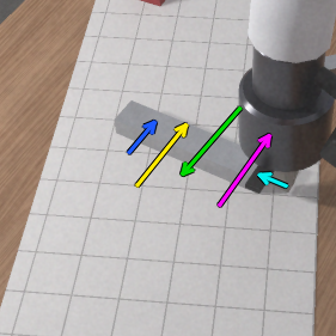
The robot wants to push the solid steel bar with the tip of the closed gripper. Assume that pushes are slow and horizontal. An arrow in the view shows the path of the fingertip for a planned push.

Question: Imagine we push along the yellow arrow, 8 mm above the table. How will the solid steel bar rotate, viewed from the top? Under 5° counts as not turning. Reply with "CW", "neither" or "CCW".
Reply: CW
